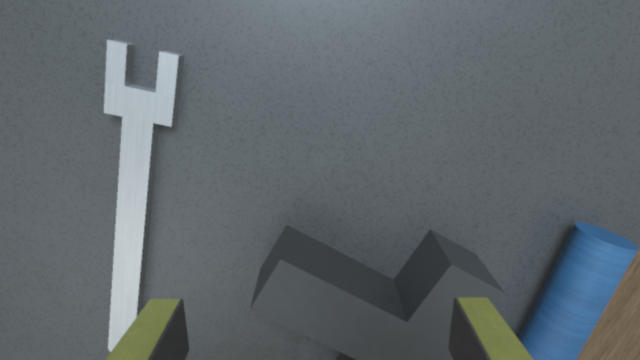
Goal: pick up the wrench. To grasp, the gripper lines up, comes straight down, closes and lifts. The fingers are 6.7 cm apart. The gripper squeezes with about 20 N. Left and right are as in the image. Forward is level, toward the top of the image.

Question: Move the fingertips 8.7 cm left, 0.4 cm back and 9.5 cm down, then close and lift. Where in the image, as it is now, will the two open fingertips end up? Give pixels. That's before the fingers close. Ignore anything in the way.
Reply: (66, 201) and (207, 200)

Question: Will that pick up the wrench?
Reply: Yes
